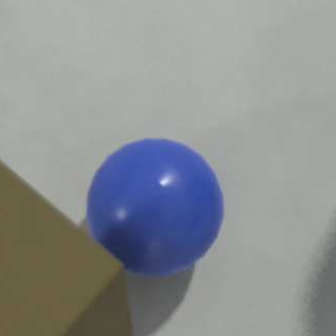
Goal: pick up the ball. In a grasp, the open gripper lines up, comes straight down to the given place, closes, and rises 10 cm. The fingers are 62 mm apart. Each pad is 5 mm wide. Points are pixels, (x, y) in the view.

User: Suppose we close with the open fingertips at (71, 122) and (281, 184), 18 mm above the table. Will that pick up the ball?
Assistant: No
